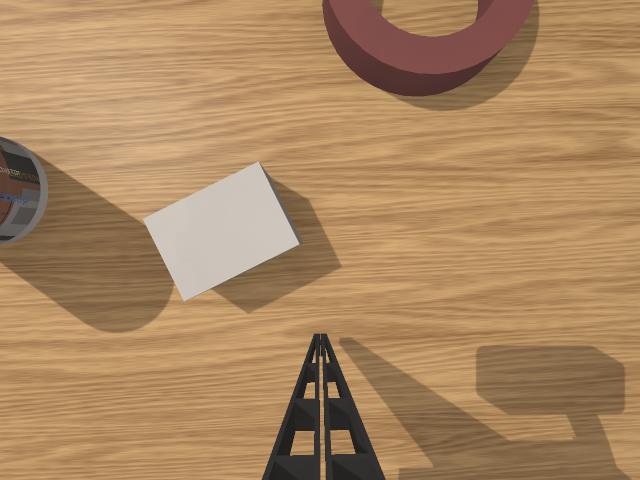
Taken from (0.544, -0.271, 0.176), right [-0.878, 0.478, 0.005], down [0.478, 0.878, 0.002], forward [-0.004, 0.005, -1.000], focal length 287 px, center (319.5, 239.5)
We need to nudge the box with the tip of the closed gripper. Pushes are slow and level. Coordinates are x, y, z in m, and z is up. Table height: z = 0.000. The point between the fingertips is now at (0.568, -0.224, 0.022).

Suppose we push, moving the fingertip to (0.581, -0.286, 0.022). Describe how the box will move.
It slides along with almost no turn.

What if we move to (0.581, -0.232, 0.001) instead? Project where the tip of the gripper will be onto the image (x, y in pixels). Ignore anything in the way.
(295, 324)

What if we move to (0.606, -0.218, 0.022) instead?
(263, 381)

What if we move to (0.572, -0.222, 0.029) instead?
(315, 350)
